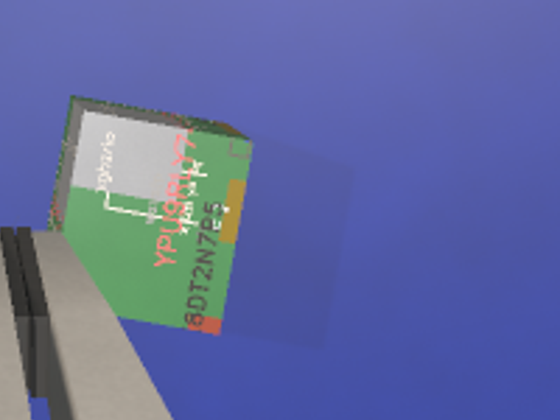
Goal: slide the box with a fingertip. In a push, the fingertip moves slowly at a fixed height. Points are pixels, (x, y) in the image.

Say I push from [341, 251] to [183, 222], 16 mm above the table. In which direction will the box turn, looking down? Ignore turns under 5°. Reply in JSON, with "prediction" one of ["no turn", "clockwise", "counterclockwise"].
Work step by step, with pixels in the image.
In the image, it goes mostly left.
The center of mass is at [141, 209]. Projected to the push's height, it's at [144, 212].
The push's line passes through the center of mass.
Pushing left, through the center of mass, slides it with almost no turn.
Answer: {"prediction": "no turn"}
